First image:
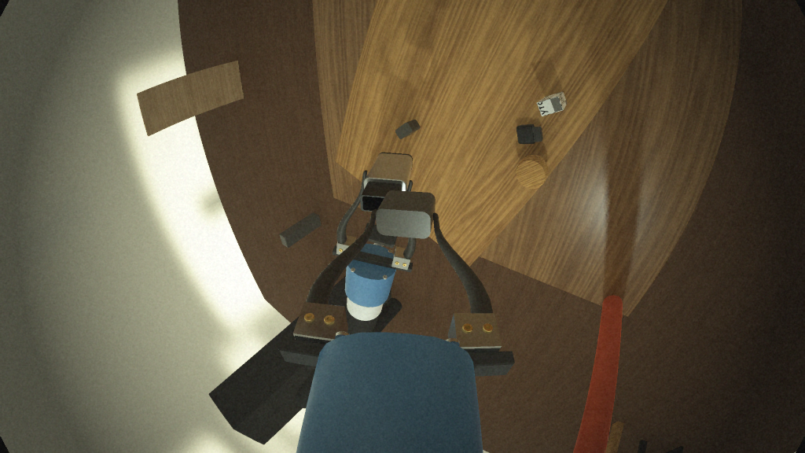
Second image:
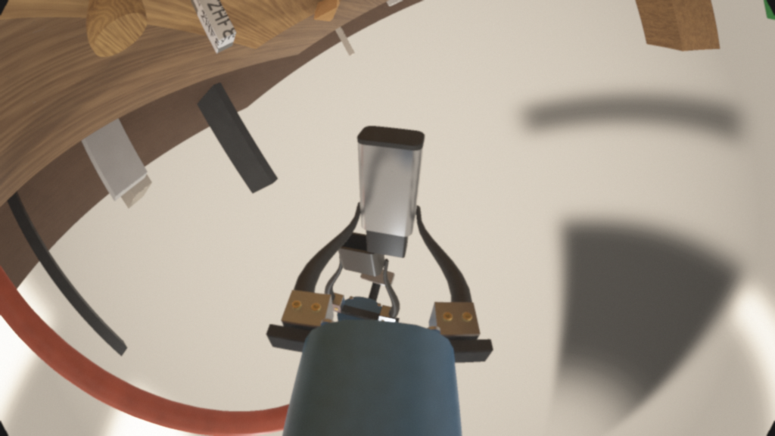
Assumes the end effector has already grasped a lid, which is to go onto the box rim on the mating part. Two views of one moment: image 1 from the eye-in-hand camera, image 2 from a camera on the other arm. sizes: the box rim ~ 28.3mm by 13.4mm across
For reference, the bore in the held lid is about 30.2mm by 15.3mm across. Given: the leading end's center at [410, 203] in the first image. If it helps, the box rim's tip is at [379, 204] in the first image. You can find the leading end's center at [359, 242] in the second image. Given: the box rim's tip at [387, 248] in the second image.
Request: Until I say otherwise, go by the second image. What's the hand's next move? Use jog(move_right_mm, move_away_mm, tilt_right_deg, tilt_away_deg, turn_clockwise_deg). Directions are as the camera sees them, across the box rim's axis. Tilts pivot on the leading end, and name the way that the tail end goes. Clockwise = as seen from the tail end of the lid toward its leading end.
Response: jog(21.1, -11.7, -6, 2, 5)

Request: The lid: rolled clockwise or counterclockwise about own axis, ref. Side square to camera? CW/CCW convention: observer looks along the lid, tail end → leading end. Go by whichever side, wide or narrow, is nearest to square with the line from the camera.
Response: counterclockwise

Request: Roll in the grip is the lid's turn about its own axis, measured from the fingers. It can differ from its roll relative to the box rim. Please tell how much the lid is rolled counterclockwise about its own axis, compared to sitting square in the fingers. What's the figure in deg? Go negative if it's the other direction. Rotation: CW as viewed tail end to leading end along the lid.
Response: 5
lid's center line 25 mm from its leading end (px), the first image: [403, 222]
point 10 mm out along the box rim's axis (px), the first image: [376, 211]
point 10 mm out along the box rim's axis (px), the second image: [386, 257]
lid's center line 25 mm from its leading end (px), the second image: [363, 263]
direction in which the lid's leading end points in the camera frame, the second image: [-0.07, -0.76, -0.64]
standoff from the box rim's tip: 5.3 mm
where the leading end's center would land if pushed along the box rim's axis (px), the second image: [358, 237]
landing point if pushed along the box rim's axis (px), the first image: [411, 200]

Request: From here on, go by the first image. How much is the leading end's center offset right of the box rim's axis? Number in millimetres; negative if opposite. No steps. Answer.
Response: 21.7

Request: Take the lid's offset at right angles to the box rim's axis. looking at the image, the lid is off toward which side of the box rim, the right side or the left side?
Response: the right side

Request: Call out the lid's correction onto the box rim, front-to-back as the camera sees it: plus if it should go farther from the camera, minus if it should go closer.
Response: +10.5 mm

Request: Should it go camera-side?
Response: No.
